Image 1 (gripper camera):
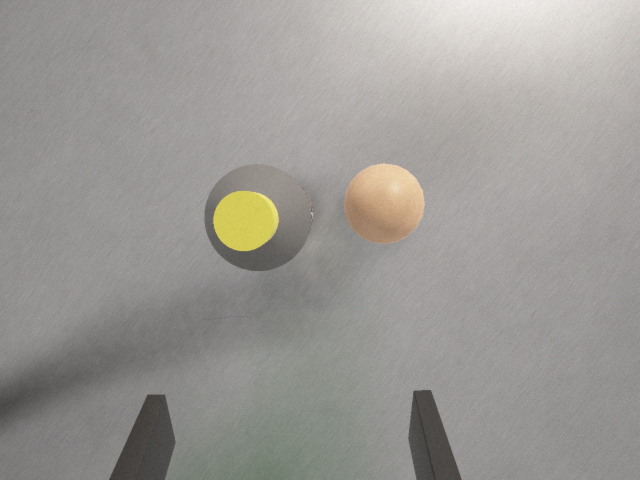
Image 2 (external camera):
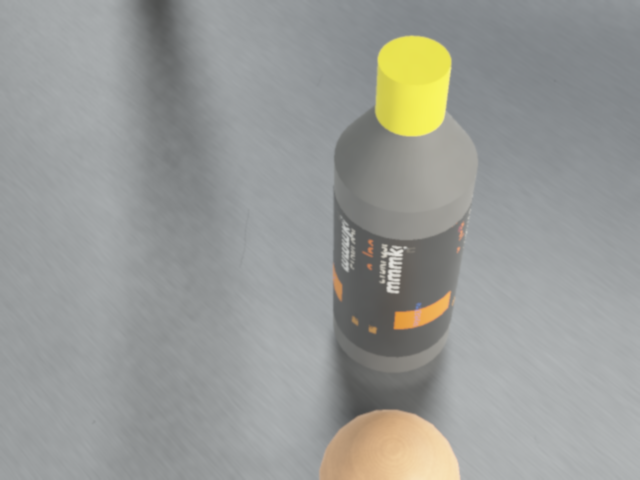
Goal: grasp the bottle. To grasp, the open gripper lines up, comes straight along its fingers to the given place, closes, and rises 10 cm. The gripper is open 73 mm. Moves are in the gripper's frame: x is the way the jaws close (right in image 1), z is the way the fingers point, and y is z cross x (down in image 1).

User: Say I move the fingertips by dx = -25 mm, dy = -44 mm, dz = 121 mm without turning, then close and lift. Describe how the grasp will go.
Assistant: The fingers miss it, and close on air.

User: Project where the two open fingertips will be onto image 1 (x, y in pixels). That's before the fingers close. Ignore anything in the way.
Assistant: [167, 150] and [320, 148]

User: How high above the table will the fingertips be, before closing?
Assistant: 174 mm
